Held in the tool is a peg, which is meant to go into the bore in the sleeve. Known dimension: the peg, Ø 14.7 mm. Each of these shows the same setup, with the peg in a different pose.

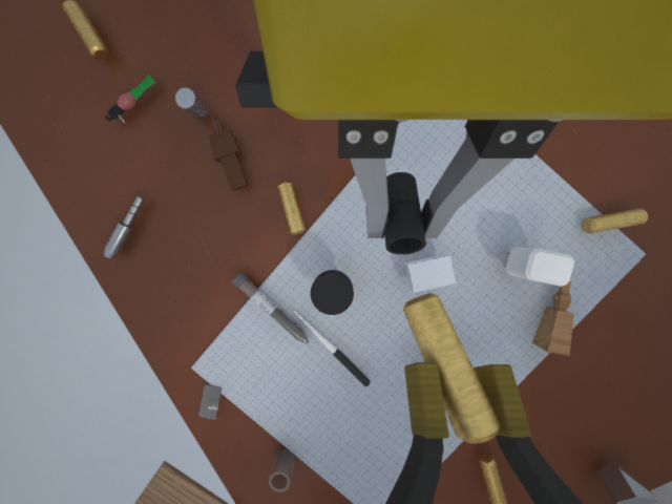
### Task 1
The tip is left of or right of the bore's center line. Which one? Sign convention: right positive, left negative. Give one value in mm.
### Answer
+2.4
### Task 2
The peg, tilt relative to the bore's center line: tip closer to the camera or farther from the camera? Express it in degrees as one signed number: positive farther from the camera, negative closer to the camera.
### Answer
-11
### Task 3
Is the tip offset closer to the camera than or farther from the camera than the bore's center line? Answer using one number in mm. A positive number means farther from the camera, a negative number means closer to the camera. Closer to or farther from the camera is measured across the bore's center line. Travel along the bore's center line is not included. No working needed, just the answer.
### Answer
-4.3
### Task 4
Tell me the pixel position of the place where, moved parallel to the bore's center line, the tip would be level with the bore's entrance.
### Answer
(410, 240)
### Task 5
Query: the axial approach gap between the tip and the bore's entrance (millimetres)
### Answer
25.8

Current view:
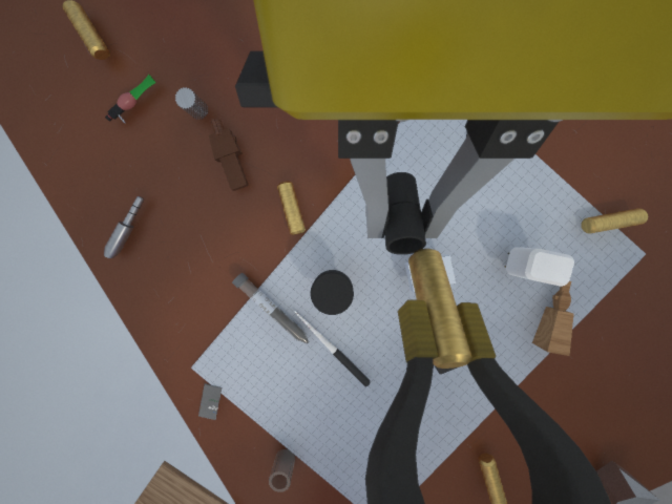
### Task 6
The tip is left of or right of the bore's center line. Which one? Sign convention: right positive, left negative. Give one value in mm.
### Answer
+7.3
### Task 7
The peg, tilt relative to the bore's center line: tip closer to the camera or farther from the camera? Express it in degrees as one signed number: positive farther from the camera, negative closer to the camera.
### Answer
+7
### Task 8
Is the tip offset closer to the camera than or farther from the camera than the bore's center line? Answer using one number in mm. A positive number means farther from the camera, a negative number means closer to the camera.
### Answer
+7.2
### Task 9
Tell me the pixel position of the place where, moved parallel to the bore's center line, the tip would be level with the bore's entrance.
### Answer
(422, 250)
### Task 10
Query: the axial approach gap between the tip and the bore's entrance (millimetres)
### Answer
2.2

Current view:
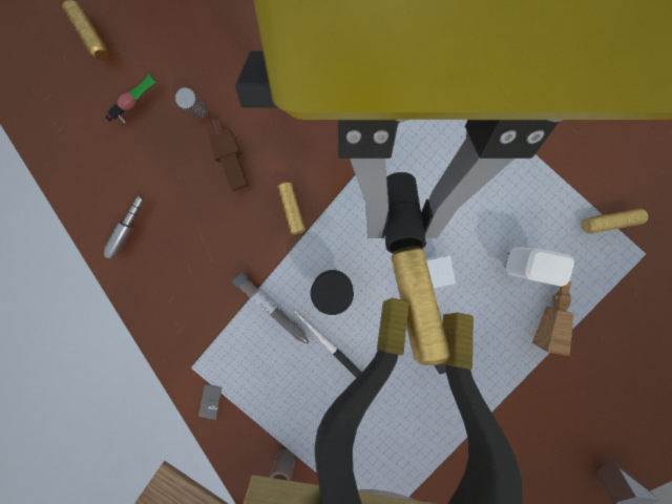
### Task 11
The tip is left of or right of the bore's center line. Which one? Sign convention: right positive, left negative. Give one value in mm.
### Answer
0.0
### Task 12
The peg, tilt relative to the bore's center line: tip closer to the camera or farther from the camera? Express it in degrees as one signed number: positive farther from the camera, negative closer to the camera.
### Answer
-16
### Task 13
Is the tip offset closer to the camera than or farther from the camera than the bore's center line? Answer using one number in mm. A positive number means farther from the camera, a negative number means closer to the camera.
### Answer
0.0
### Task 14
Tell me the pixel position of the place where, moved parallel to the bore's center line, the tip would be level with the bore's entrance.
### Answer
(405, 246)
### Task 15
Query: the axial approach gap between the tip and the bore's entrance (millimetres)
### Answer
1.8

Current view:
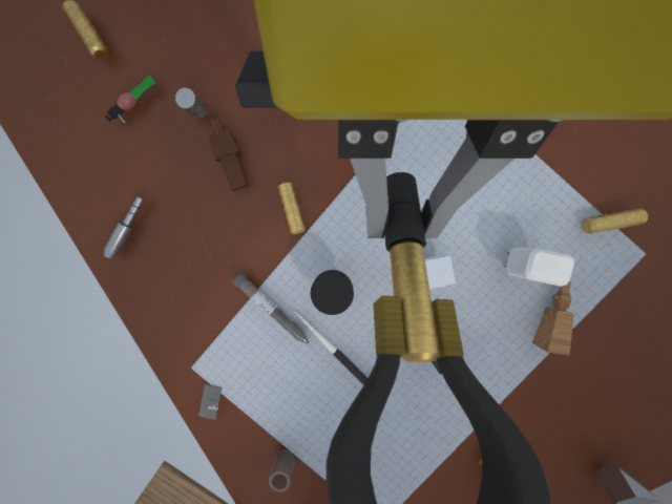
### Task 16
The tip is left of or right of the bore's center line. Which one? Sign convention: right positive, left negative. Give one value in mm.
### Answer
0.0
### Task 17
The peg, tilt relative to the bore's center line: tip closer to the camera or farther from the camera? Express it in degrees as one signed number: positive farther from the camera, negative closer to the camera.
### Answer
0
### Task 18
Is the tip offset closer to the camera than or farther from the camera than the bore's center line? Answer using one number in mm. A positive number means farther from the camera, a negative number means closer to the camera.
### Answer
0.0
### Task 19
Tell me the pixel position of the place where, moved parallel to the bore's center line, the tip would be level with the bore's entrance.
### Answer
(405, 246)
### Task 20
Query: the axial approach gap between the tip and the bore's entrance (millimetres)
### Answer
0.2

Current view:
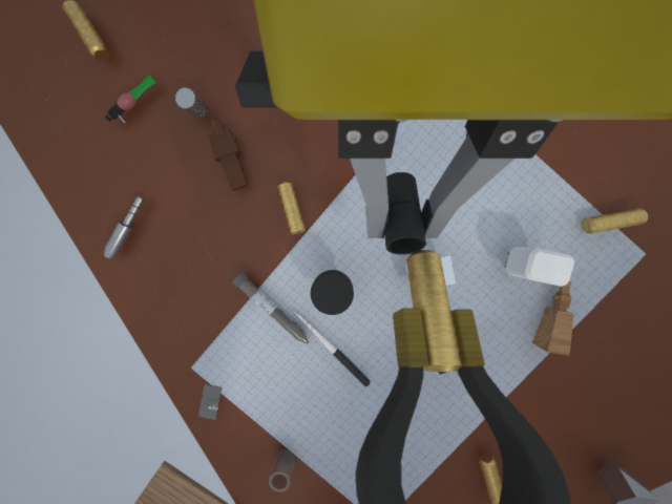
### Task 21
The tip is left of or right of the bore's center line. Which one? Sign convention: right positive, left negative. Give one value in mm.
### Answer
+6.7
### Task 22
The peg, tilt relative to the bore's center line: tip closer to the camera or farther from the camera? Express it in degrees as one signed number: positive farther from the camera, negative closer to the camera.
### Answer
-3
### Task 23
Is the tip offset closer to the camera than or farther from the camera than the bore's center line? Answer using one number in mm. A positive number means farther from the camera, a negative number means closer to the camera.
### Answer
+3.8
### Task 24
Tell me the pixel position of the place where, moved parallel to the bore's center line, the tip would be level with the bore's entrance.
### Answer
(421, 247)
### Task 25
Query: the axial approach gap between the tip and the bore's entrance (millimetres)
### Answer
3.5

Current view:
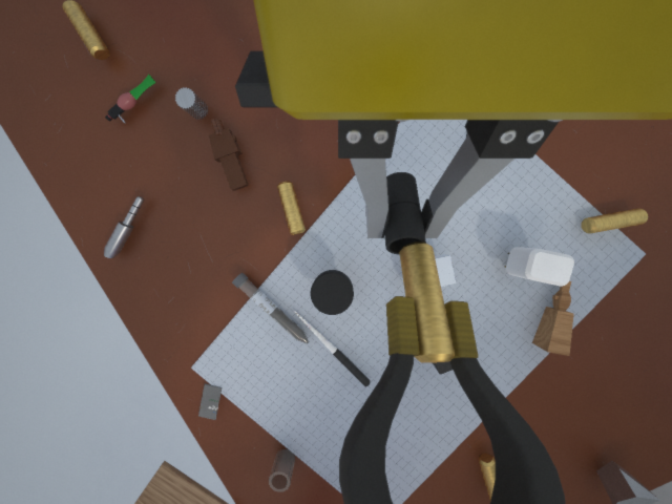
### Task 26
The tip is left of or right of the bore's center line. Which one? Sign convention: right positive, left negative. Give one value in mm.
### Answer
+4.1
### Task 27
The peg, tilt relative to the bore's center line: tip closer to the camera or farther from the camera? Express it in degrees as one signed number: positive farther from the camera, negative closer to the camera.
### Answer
-1
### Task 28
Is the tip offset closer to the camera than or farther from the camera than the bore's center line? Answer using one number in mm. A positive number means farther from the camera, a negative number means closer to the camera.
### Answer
+2.0
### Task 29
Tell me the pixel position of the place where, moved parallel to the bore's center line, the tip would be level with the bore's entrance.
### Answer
(415, 246)
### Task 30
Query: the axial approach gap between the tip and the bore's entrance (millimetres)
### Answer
0.3

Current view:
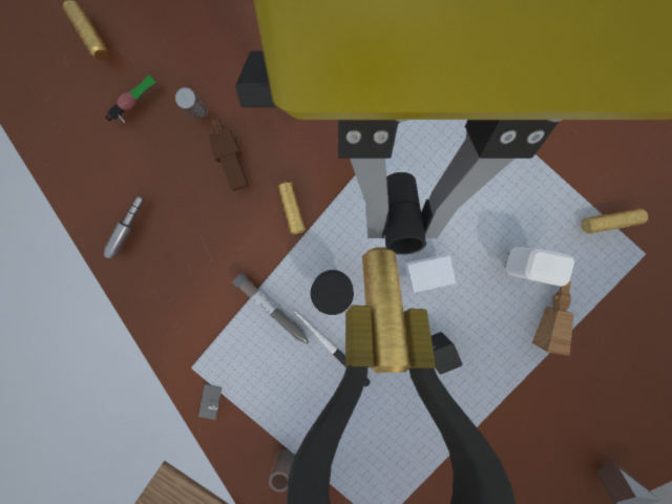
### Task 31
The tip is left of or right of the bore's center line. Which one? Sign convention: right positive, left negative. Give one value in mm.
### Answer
-12.1
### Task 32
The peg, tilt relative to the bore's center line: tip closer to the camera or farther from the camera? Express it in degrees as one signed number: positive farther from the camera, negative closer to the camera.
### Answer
-2
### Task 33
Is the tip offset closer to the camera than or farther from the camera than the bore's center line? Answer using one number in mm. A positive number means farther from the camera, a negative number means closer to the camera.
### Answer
-4.8
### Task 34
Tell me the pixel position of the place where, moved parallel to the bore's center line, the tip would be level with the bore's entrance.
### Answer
(377, 243)
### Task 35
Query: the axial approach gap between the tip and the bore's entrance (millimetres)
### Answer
4.3

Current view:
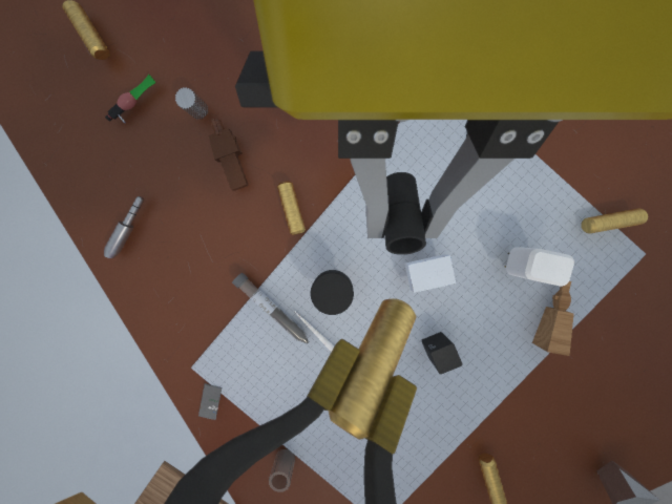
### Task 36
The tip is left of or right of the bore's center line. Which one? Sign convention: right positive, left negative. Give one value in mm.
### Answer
-5.1
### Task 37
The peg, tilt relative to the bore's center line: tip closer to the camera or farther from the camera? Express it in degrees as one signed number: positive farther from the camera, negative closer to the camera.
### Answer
+17
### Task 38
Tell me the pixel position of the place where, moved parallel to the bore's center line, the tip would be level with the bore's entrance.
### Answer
(394, 247)
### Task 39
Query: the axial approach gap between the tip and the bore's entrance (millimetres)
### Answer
27.7
